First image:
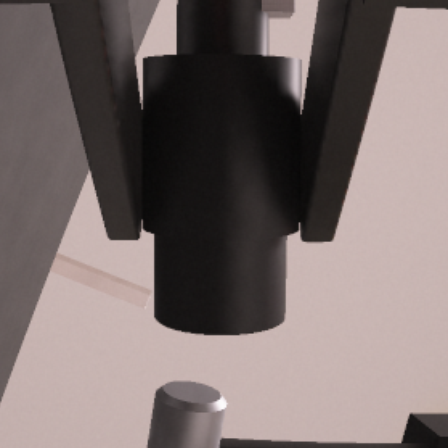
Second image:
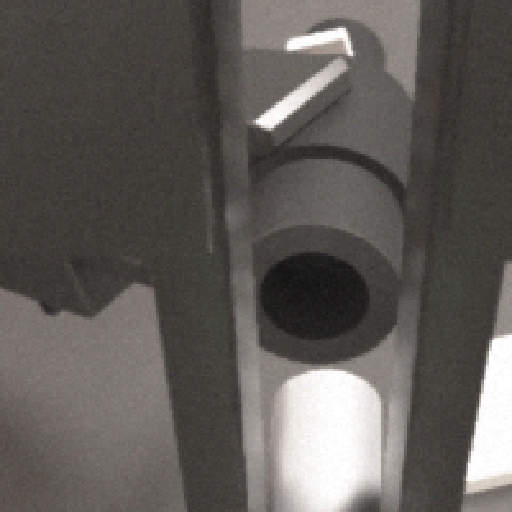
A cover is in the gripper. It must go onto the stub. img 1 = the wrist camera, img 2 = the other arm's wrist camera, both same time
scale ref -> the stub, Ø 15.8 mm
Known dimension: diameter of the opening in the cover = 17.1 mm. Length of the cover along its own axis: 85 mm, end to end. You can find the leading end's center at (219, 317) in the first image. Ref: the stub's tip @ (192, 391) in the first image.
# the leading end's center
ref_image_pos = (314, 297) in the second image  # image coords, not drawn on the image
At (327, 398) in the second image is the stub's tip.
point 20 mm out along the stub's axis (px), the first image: (207, 305)
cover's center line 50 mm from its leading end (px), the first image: (222, 78)
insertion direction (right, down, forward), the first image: [-0.17, 0.99, 0.02]
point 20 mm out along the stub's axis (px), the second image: (329, 301)
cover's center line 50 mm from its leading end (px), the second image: (331, 139)
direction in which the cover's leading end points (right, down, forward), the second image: [-0.08, 0.70, -0.71]
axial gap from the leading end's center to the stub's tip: 18.3 mm
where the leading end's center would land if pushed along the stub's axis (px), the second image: (311, 387)
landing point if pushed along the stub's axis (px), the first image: (206, 396)

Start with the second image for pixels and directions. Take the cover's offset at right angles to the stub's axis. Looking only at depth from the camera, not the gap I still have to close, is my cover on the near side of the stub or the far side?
It's on the near side.

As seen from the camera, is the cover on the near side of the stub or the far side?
near

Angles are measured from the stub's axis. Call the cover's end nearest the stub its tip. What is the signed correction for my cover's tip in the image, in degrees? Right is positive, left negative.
2°

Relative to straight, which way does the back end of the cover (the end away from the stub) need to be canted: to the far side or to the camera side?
Camera side

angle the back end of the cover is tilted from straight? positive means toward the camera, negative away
-9°

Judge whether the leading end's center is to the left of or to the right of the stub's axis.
left

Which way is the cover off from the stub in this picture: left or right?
left

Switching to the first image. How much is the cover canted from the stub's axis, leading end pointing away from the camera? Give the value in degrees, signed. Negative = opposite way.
0

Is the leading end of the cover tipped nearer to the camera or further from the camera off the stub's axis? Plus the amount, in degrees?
0 deg

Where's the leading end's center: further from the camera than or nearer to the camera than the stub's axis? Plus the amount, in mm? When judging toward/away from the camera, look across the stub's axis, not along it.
nearer, 1.5 mm

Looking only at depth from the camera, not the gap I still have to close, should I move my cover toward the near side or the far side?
Toward the far side.
